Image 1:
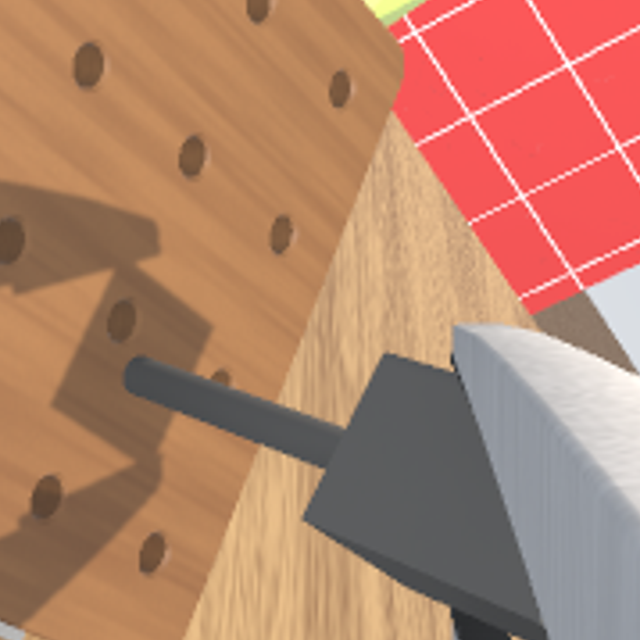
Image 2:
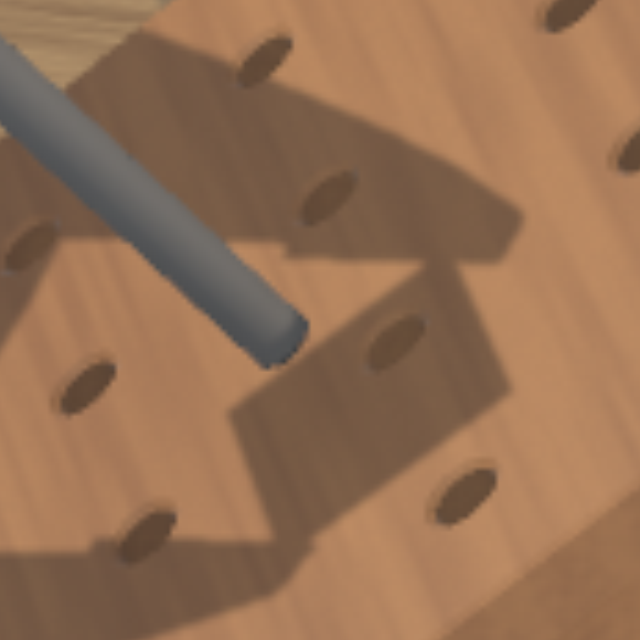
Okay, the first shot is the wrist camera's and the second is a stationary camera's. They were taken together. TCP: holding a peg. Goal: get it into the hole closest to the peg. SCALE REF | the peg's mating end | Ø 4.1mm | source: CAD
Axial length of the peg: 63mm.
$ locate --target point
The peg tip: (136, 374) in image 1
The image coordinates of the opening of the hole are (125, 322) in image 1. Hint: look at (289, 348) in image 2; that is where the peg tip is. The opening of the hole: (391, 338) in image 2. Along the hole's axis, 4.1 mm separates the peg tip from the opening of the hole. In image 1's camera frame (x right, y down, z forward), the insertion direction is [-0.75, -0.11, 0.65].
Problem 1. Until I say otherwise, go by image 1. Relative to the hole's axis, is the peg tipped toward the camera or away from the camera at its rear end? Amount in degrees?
Toward, 11°
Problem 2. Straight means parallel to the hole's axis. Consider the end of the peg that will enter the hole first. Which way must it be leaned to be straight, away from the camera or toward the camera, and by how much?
Toward the camera, 11°
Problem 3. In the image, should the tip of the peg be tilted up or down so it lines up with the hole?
down
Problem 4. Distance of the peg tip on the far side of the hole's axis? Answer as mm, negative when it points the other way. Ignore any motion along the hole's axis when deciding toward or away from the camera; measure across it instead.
-1.0
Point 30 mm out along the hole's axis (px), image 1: (358, 379)
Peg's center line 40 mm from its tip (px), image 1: (415, 479)
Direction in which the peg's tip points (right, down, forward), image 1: [-0.61, -0.11, 0.79]
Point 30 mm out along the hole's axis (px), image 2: (105, 30)
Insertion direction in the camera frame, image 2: [0.66, 0.59, 0.47]
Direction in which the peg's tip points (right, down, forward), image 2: [0.73, 0.62, 0.28]
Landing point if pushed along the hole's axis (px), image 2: (328, 389)
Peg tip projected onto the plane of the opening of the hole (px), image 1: (107, 366)
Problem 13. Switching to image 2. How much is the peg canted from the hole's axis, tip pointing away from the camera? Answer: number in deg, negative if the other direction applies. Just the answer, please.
-11
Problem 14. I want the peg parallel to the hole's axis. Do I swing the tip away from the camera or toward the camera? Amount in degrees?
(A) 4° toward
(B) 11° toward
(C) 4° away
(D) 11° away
D
